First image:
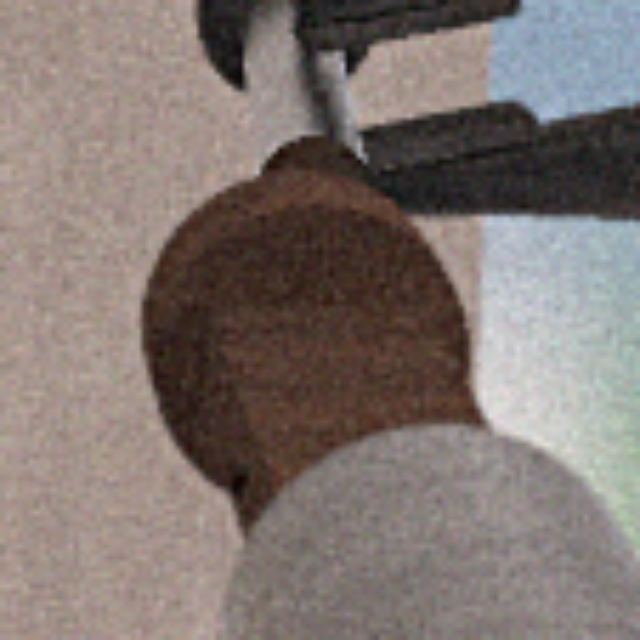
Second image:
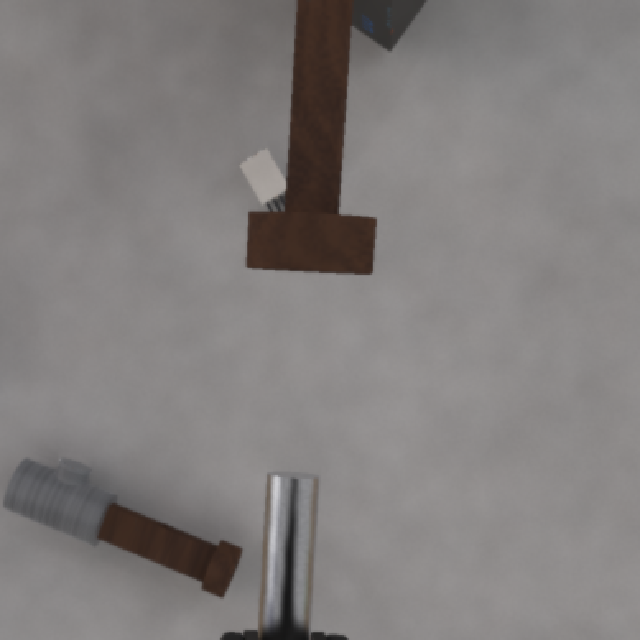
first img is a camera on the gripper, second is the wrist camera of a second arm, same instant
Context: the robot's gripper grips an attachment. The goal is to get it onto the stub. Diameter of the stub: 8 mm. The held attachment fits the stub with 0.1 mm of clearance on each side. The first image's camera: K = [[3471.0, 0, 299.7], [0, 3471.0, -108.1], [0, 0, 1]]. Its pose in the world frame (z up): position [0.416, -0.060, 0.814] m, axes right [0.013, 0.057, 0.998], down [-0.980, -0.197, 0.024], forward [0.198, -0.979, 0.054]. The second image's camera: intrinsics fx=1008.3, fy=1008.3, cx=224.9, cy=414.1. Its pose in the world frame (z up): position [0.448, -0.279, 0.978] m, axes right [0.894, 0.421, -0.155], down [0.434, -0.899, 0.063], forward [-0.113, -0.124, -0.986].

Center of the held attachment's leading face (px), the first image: (294, 319)
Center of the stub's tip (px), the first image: (313, 190)
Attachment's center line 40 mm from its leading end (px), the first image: (399, 555)
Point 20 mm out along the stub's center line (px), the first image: (326, 274)
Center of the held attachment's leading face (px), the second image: (309, 271)
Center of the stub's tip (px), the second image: (293, 474)
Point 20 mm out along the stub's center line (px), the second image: (301, 341)
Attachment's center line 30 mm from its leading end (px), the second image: (322, 63)
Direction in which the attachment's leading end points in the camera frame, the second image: [-0.05, 0.99, 0.16]
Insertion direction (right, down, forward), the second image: [-0.05, 1.00, 0.06]
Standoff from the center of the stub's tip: 31 mm
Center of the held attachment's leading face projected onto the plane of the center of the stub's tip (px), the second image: (297, 473)
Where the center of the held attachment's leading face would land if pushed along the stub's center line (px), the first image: (278, 185)
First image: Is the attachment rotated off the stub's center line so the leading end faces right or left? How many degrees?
Left, 6 degrees
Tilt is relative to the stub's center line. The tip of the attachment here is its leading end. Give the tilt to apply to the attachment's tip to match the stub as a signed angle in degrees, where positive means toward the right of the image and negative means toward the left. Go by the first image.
+6°
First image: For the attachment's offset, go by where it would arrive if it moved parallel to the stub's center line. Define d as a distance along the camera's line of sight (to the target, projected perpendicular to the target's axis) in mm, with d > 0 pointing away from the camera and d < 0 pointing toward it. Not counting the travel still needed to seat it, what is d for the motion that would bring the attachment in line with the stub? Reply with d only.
1
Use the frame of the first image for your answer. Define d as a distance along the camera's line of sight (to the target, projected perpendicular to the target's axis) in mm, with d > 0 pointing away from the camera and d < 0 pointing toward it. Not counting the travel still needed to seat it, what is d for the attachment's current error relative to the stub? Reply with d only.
-1
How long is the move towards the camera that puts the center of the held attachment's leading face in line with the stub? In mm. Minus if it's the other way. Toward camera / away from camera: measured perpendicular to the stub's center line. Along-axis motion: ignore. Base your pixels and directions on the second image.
2
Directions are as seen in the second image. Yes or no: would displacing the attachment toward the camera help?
Yes
